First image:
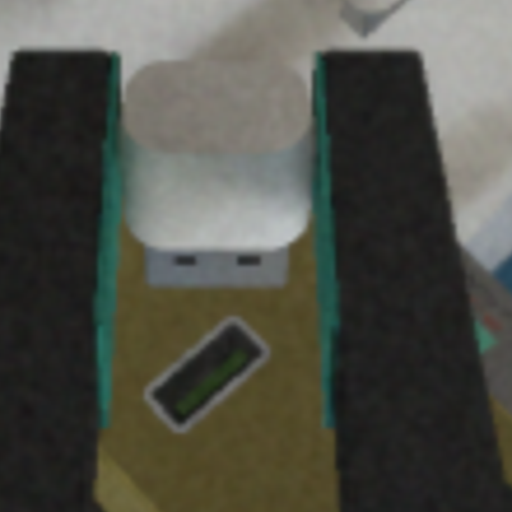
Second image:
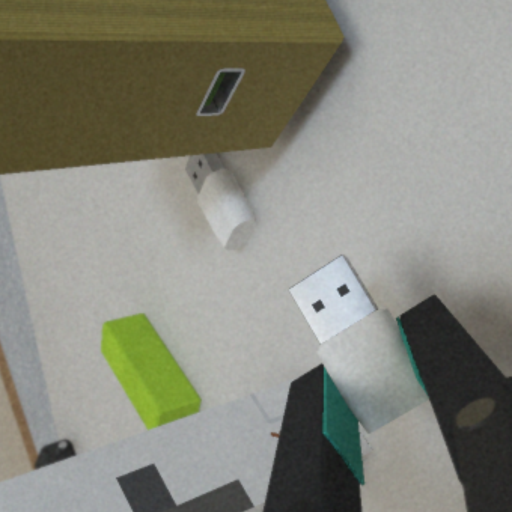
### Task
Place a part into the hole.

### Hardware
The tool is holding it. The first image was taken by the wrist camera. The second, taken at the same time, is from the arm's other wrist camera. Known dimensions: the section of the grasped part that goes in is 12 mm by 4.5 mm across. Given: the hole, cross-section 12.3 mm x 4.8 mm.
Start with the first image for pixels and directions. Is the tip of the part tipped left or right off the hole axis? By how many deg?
6 deg right
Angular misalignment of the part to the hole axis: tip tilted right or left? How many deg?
6 deg right
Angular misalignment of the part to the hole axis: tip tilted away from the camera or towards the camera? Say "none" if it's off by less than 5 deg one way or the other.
none
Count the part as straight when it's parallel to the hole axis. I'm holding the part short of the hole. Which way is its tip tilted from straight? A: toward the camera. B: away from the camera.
A
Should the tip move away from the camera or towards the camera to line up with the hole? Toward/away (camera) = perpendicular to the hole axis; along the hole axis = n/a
away
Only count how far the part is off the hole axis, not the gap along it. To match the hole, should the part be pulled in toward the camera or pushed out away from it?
Pushed out
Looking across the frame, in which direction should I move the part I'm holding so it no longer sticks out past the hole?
To the right.
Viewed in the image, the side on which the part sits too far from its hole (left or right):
Left
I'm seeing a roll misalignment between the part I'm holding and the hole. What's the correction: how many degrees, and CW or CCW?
43° CCW
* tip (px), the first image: (216, 262)
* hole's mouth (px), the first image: (207, 373)
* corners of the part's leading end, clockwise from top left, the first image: (147, 238), (285, 238), (286, 286), (147, 286)
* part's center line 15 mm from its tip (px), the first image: (216, 189)
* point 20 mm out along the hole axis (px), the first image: (224, 316)
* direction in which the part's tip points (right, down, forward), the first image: [0.00, 0.44, 0.90]
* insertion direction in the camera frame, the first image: [-0.09, 0.38, 0.92]
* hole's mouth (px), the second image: (220, 93)
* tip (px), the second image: (317, 272)
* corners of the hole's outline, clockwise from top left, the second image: (220, 71), (242, 71), (220, 112), (199, 113)
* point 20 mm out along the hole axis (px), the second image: (260, 179)
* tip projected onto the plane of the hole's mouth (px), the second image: (227, 80)
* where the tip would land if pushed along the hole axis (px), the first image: (181, 393)
